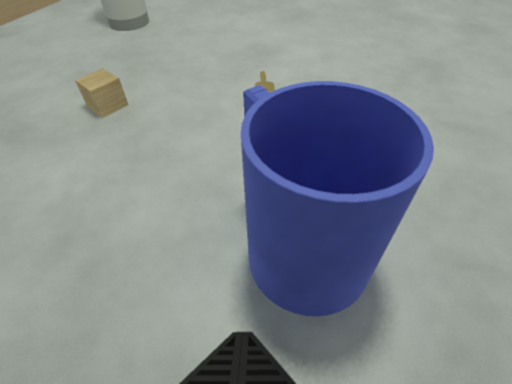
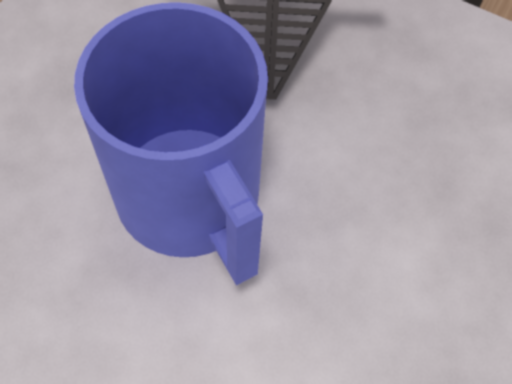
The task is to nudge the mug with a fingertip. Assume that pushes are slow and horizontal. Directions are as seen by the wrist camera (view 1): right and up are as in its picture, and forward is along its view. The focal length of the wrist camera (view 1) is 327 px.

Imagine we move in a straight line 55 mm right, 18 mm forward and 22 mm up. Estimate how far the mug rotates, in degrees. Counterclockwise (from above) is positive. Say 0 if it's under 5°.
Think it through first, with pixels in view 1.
The push goes from (242, 342) to (338, 290).
In view 1, it goes mostly right.
The center of mass is at (309, 207). Projected to the push's height, it's at (304, 241).
The push's line passes below the center of mass.
Pushing right, below the center of mass, turns it counterclockwise.
Answer: 28

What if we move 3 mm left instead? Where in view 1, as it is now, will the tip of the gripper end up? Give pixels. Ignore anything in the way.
(237, 342)

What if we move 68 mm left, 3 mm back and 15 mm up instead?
(111, 316)

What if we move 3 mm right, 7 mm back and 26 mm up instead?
(248, 296)

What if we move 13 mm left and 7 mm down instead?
(217, 356)
